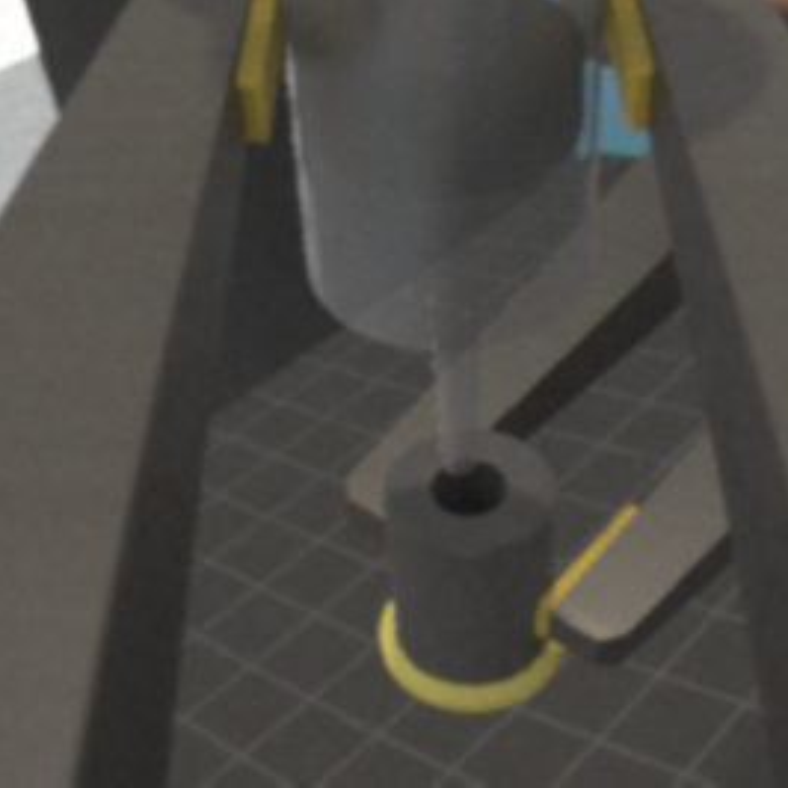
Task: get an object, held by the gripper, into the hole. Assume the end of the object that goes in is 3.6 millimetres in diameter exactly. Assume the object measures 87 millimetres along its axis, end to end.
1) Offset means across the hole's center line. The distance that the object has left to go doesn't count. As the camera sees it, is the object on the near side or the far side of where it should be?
the near side
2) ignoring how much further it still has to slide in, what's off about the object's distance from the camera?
it's too close
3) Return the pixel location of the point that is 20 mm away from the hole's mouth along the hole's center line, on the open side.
(464, 322)
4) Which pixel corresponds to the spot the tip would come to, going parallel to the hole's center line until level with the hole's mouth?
(460, 514)
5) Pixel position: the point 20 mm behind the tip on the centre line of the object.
(452, 282)
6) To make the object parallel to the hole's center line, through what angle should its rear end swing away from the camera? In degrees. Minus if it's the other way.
0
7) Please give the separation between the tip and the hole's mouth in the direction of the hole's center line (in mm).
6.9
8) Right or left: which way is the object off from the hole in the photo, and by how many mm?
Left, 0.8 mm
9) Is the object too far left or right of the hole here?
left
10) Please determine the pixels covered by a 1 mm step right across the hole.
11.3
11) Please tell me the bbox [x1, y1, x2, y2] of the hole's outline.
[430, 459, 508, 517]
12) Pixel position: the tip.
(458, 461)
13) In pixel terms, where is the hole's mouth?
(469, 487)
